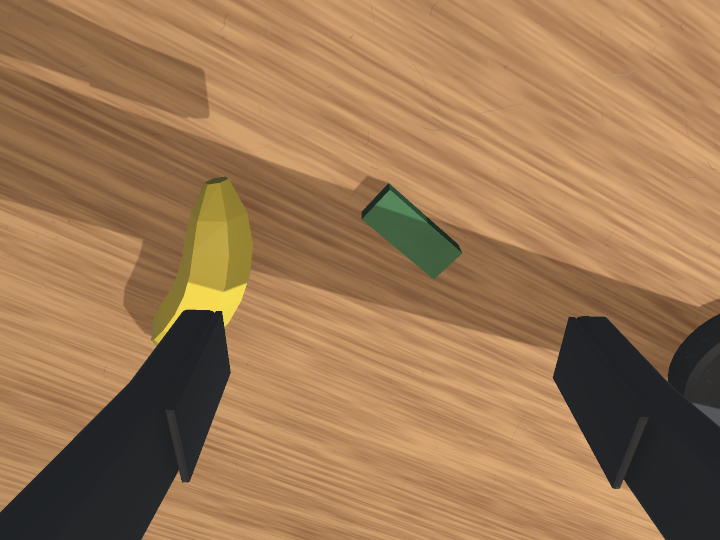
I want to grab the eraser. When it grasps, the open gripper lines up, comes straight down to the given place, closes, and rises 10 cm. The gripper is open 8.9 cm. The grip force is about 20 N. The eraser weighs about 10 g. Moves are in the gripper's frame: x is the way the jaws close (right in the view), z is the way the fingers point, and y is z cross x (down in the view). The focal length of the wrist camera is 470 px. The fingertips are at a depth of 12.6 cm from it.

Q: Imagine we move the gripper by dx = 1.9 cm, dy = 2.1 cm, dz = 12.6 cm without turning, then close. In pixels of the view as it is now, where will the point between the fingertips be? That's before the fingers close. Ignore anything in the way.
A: (412, 233)

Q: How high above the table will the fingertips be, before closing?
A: 0.7 cm

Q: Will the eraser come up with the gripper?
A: Yes

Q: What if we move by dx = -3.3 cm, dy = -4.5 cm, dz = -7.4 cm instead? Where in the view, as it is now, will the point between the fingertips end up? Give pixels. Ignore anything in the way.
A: (81, 434)

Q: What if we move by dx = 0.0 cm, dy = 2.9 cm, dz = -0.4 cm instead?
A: (389, 433)

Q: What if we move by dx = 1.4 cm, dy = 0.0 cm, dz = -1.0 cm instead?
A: (454, 371)

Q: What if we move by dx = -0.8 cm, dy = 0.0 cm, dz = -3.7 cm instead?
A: (363, 455)
